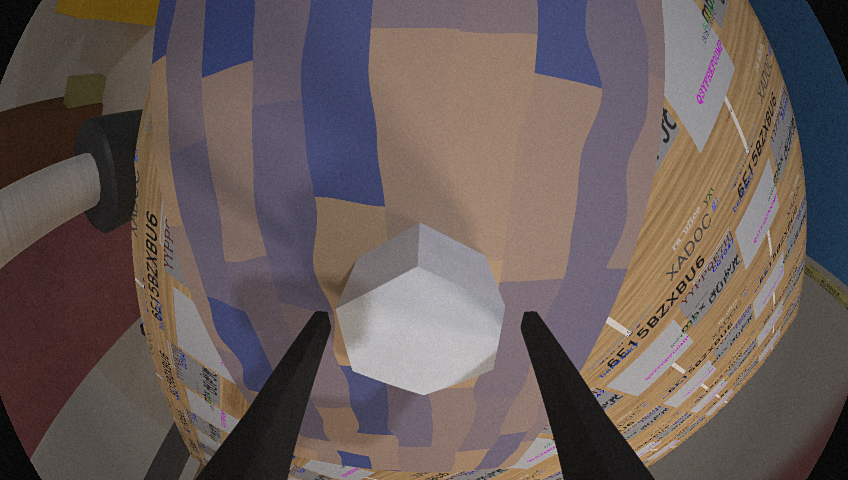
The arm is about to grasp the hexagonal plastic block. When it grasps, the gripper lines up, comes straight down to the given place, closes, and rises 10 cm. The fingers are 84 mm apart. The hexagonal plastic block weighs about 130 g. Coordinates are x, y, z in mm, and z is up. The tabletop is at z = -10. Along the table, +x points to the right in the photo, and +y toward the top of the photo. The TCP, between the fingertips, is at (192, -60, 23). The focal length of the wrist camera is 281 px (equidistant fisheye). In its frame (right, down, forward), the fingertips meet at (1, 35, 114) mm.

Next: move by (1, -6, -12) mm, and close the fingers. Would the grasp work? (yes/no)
yes

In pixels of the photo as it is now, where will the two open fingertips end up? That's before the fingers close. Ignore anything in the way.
(339, 312) and (514, 312)

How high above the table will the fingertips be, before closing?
21 mm
